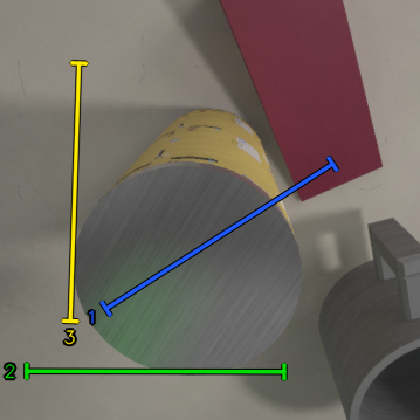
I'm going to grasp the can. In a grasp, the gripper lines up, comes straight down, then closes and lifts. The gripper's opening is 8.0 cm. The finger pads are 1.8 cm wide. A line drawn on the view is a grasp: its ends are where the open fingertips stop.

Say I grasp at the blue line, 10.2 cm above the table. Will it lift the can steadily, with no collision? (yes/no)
yes
